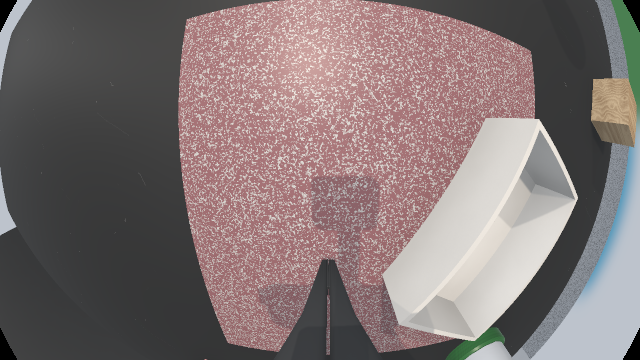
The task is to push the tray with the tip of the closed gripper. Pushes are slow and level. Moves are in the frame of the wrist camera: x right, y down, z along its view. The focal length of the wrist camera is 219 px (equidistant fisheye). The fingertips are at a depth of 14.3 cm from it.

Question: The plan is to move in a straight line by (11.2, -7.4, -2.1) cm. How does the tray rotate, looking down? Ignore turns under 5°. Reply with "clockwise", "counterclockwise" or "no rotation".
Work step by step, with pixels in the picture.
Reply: The push goes from (328, 262) to (487, 155).
In the picture, it goes mostly right.
The center of mass is at (488, 236). Projected to the push's height, it's at (478, 229).
The push's line passes above the center of mass.
Pushing right, above the center of mass, turns it clockwise.
Answer: clockwise
